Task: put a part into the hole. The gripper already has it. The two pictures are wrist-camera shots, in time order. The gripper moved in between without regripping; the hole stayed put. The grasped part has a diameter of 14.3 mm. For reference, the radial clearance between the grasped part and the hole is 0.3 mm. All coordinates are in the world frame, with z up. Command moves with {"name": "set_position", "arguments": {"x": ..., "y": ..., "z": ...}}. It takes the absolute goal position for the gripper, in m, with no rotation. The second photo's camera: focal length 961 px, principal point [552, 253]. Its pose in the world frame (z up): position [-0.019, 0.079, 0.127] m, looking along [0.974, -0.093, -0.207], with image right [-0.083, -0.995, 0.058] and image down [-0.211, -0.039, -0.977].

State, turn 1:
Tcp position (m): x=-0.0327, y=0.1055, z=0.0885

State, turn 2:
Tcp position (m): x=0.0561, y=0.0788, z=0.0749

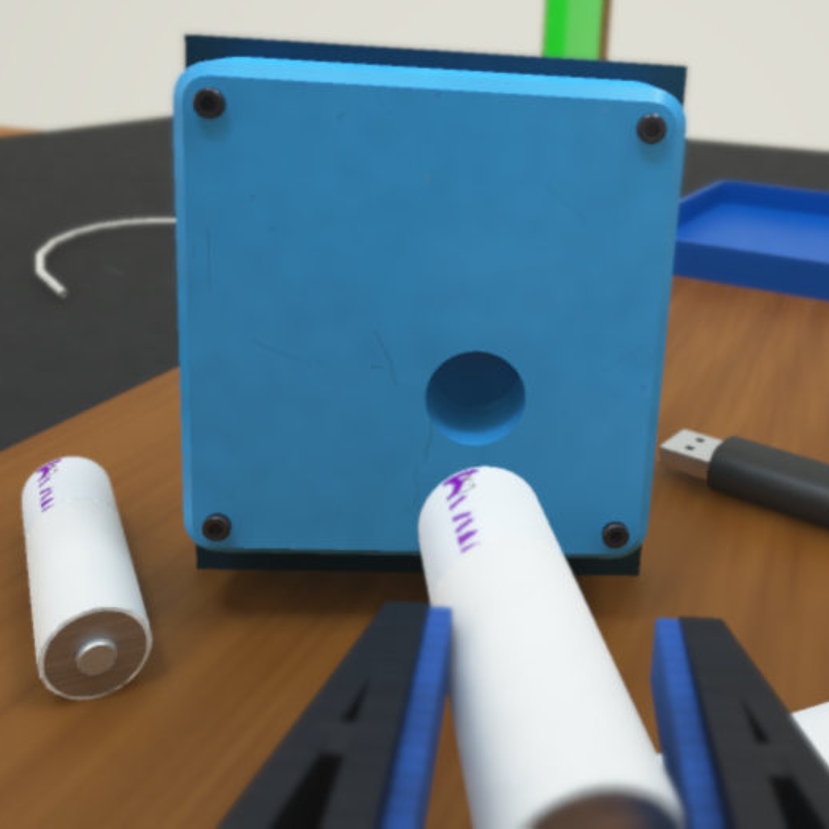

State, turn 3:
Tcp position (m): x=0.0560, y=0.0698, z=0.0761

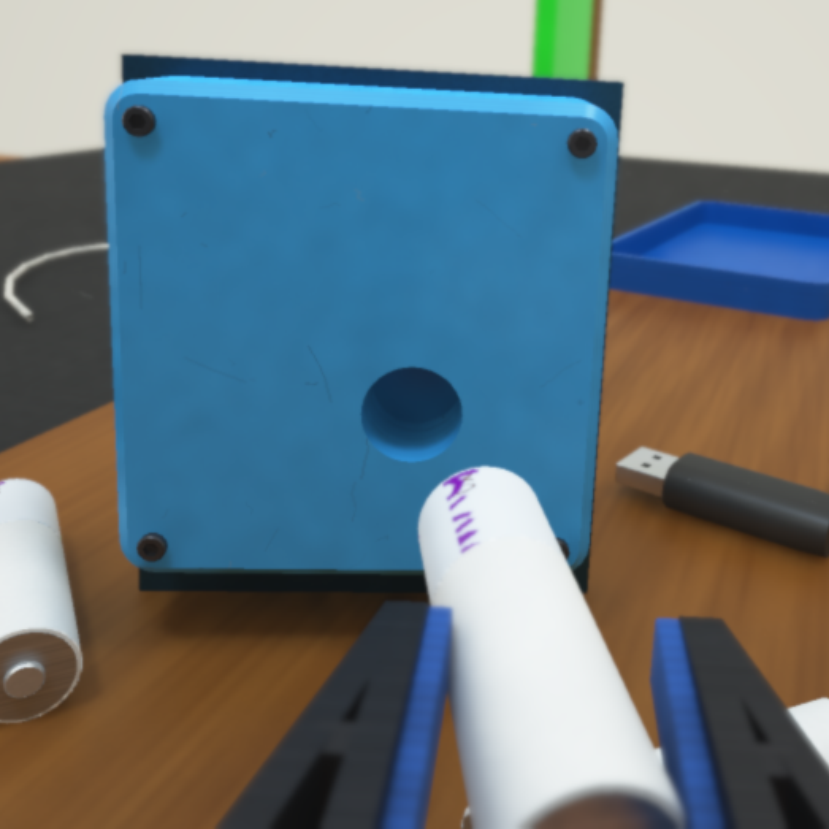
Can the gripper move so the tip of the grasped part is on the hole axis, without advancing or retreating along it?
{"name": "set_position", "arguments": {"x": 0.0560, "y": 0.0795, "z": 0.0759}}
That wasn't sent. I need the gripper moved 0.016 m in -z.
{"name": "set_position", "arguments": {"x": 0.0560, "y": 0.0698, "z": 0.0601}}
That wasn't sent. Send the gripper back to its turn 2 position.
{"name": "set_position", "arguments": {"x": 0.0561, "y": 0.0788, "z": 0.0749}}
